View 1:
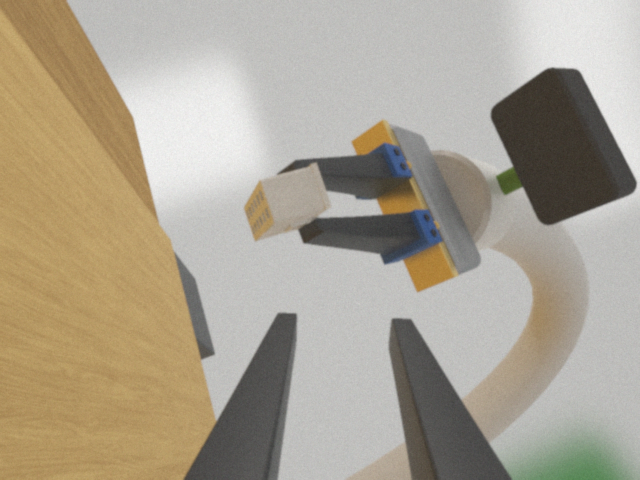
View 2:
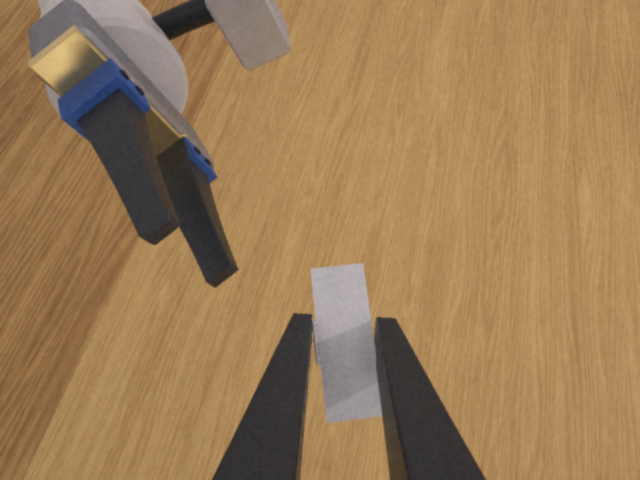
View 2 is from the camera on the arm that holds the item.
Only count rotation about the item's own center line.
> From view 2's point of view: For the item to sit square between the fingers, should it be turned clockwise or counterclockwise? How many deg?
Clockwise, 9°
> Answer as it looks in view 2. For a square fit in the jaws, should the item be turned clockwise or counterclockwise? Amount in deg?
Clockwise, 9°
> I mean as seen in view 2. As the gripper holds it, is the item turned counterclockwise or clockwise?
Counterclockwise
